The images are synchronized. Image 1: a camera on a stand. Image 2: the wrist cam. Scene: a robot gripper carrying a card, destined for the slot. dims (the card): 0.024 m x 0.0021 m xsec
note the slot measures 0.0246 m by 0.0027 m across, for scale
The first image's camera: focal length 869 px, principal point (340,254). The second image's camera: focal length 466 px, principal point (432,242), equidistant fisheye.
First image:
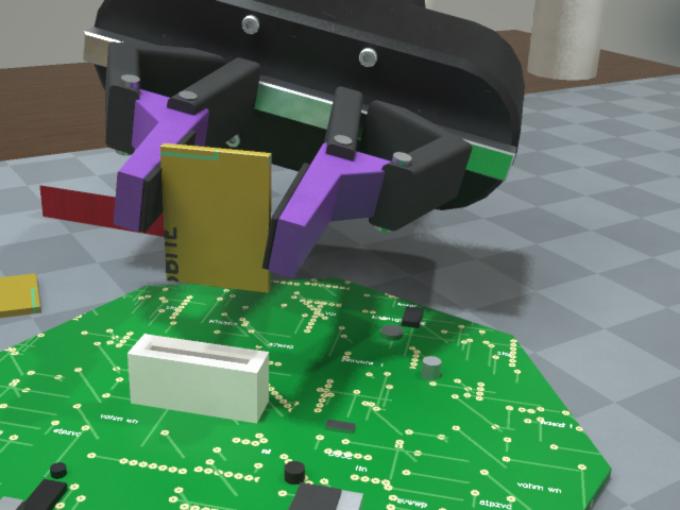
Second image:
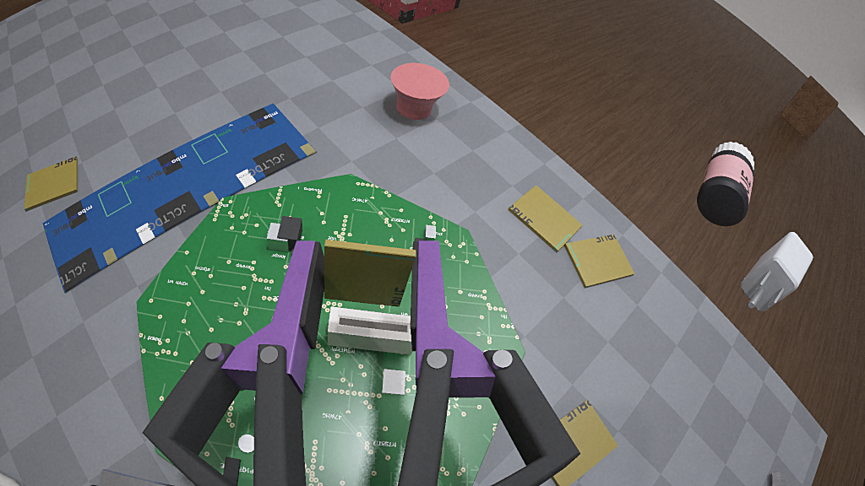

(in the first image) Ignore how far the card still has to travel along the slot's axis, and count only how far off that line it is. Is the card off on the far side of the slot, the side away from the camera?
No

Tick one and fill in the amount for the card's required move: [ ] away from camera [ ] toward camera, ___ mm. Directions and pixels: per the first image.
Away from camera, 1.9 mm
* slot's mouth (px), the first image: (198,352)
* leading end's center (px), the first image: (218,285)
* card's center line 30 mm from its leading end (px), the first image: (215,158)
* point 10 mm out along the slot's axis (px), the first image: (197,315)
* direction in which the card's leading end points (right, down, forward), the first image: [-0.04, 0.92, 0.40]
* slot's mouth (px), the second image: (373,324)
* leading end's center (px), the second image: (362,300)
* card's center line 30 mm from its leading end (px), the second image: (369,251)
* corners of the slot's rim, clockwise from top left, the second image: (339,316), (408,324), (407,331), (338,323)
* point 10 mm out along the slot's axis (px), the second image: (376,313)
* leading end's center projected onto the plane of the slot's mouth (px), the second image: (359,322)
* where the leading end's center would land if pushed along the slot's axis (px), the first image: (219,355)
